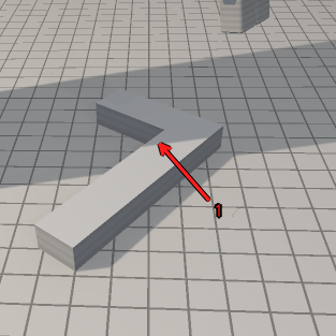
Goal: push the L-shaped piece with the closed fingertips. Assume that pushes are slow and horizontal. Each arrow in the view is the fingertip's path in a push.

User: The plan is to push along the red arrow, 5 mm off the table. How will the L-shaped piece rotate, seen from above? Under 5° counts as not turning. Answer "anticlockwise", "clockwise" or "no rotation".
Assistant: anticlockwise
